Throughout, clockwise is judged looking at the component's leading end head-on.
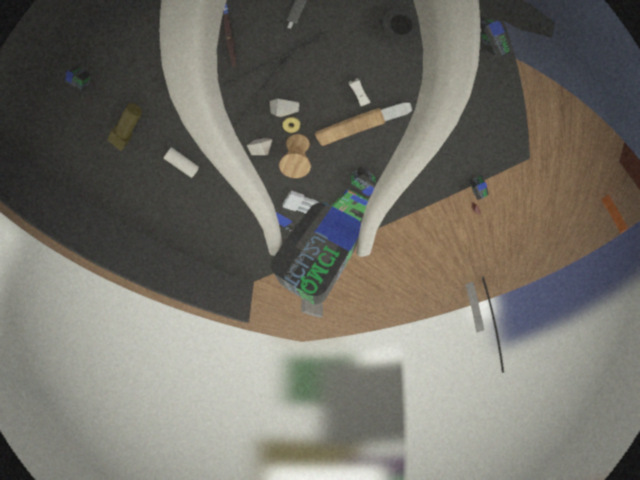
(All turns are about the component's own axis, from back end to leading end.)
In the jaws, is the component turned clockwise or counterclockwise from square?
counterclockwise
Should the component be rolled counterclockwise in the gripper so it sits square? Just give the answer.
no
